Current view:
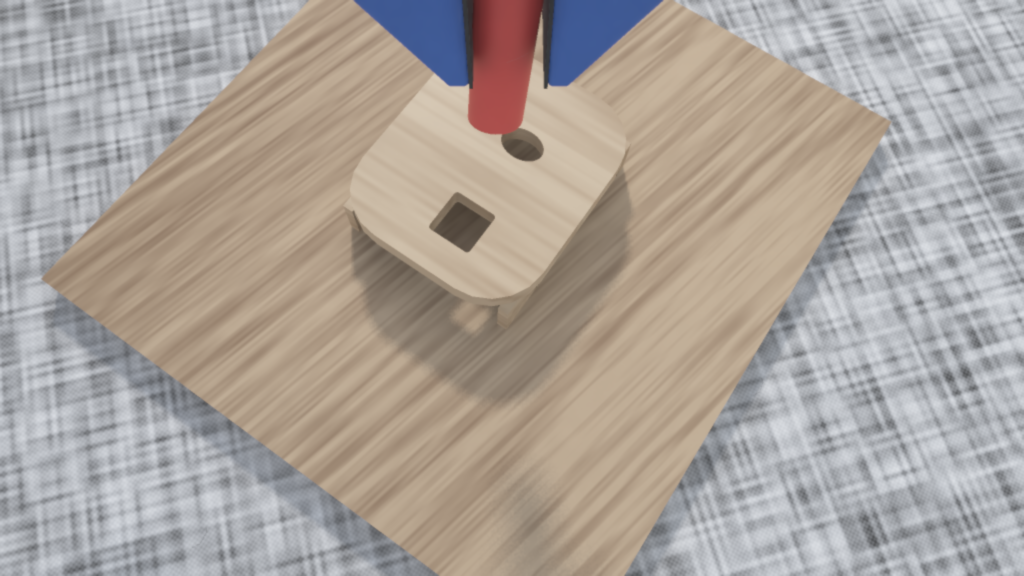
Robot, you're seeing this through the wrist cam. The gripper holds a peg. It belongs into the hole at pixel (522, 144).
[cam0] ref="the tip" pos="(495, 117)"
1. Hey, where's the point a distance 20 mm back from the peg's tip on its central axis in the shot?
(502, 57)

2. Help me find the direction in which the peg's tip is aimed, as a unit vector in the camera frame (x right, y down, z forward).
[-0.08, 0.34, 0.94]

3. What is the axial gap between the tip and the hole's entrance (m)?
0.040 m

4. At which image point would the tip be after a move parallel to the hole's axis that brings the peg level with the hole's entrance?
(493, 202)

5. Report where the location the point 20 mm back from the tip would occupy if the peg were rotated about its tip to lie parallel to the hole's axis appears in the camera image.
(496, 58)

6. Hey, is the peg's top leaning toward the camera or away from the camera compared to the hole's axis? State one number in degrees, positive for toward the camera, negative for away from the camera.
0

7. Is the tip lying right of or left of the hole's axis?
left

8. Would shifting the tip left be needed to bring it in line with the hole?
no

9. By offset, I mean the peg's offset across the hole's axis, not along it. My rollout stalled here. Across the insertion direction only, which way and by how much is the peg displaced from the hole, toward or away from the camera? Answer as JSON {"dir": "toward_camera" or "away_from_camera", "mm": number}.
{"dir": "toward_camera", "mm": 17}

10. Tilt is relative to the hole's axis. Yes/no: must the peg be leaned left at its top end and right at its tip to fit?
yes

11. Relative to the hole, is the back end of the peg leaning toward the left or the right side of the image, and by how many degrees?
Toward the right side, 3 degrees

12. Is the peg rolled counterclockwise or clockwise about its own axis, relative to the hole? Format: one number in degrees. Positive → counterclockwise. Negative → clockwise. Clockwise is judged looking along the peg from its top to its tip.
34

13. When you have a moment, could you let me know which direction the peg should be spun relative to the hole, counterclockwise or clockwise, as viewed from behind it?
Clockwise

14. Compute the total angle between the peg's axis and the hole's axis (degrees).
3 degrees
